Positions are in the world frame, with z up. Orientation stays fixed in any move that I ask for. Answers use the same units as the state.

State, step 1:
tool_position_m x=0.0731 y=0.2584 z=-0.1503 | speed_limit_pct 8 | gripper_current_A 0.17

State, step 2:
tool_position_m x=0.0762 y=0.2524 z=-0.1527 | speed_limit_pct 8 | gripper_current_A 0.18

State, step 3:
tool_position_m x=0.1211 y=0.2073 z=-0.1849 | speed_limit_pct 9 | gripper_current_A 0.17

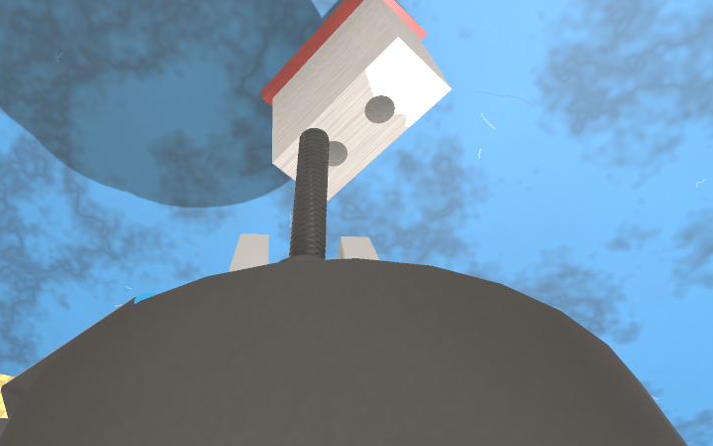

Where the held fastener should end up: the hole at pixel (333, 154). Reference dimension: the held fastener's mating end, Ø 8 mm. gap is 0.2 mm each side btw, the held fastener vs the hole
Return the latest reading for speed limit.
9%
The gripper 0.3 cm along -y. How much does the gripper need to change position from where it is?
x=0.0000 y=-0.0030 z=0.0000
